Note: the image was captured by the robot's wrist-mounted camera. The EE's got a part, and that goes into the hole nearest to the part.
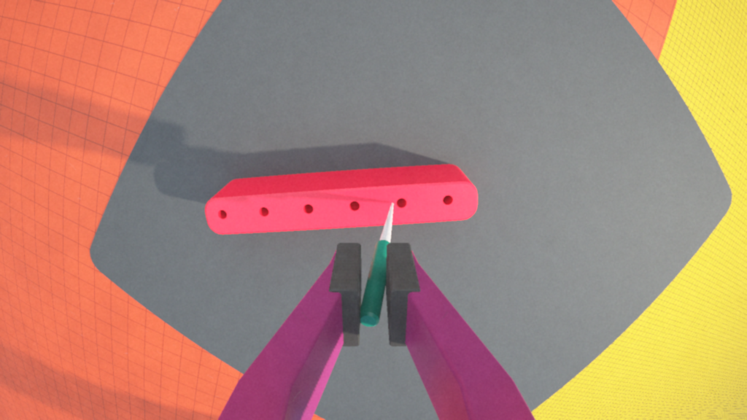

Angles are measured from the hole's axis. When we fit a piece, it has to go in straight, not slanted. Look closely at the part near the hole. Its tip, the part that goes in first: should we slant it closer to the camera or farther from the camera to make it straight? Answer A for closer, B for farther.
B
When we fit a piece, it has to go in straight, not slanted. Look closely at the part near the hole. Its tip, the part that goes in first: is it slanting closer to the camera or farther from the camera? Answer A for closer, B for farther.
A
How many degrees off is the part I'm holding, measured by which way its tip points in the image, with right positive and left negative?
10°
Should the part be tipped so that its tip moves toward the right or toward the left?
Its tip should move toward the left.
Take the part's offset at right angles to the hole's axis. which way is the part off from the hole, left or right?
left
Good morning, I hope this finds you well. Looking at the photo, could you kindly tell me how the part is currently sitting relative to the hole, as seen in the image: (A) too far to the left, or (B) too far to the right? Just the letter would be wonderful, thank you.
A
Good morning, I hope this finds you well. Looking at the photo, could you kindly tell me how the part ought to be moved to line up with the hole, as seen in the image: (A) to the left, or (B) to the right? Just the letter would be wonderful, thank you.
B
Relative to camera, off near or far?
Near
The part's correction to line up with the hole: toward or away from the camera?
Away
